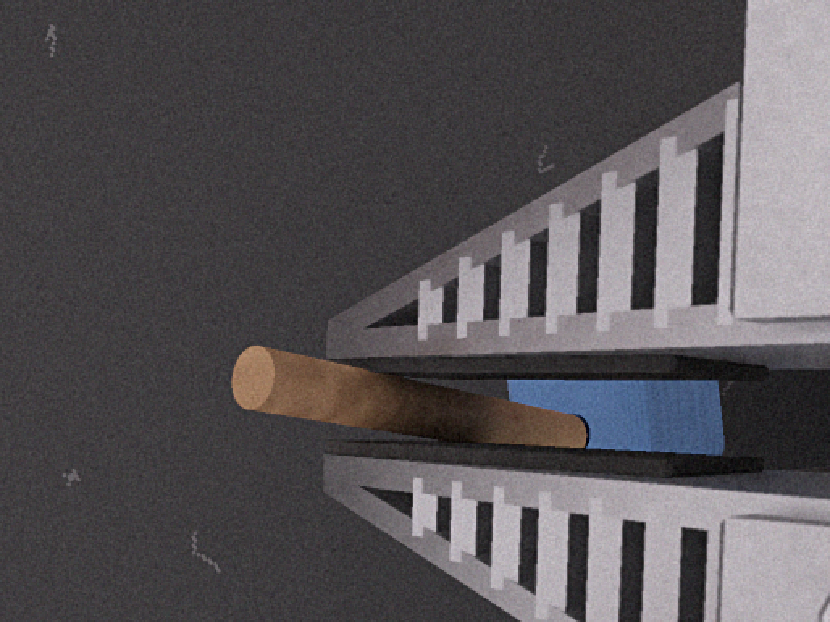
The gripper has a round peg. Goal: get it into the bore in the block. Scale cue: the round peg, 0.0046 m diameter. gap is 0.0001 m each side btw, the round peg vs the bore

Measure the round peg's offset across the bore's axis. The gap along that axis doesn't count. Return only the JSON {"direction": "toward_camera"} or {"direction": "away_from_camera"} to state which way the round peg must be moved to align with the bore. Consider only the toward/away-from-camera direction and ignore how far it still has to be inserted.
{"direction": "away_from_camera"}

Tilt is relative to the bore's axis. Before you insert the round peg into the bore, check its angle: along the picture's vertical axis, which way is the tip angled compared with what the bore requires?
Down
